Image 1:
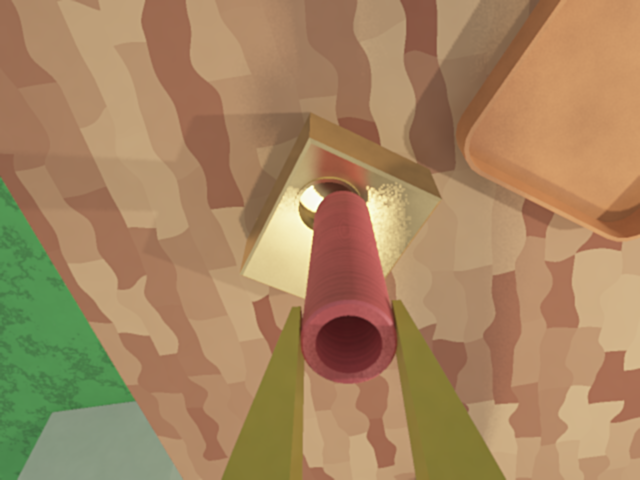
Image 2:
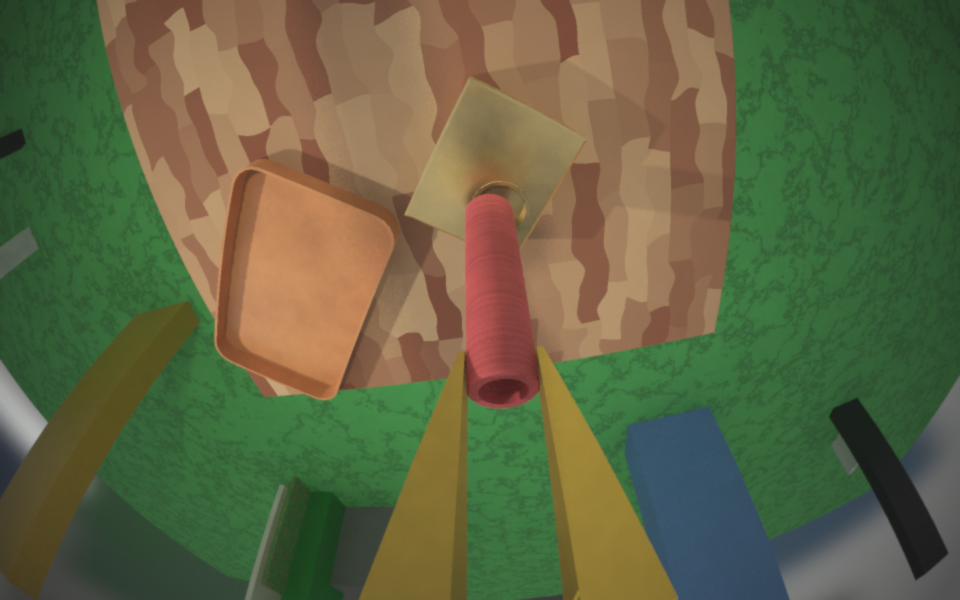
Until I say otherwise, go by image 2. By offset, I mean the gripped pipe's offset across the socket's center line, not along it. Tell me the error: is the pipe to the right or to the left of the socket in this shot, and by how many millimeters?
To the left, 7 millimeters

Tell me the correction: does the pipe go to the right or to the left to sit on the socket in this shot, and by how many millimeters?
To the right, 7 millimeters

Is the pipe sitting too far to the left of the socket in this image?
Yes

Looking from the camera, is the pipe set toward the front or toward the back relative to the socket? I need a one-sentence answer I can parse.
It is set toward the front.

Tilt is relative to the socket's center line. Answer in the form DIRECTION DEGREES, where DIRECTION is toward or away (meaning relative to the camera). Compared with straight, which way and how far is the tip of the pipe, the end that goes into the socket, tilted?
toward 13
